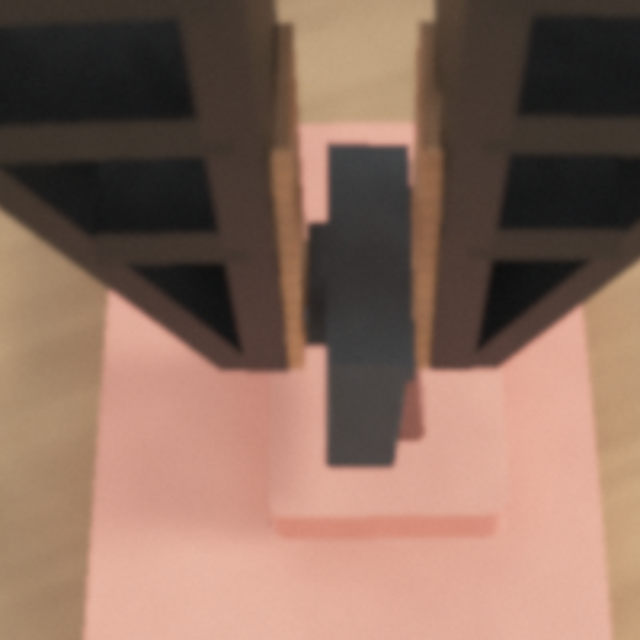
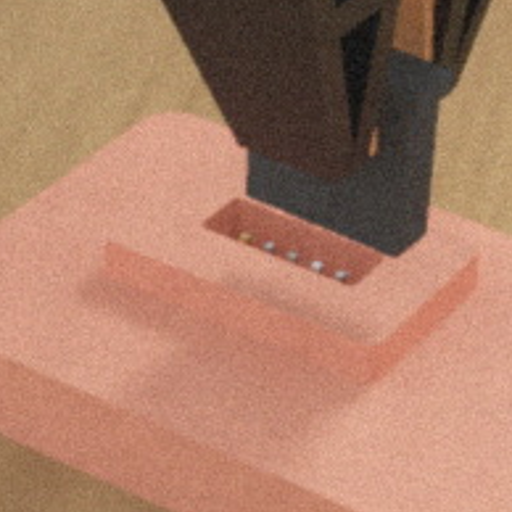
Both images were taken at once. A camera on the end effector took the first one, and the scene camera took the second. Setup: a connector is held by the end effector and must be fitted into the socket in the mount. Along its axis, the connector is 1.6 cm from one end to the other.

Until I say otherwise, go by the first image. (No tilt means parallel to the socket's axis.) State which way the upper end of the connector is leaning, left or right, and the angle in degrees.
Right, 3 degrees
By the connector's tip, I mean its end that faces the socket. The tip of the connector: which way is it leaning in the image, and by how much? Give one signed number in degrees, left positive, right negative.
3°
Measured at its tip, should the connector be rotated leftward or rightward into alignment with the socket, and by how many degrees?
Rightward, 3°
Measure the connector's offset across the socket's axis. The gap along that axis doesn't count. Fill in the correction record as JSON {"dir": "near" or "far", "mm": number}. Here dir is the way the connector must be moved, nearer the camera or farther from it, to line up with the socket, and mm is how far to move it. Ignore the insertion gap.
{"dir": "far", "mm": 5.7}
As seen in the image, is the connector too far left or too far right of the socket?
Too far left
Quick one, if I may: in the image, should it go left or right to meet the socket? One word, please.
right
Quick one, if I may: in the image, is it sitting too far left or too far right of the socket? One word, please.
left
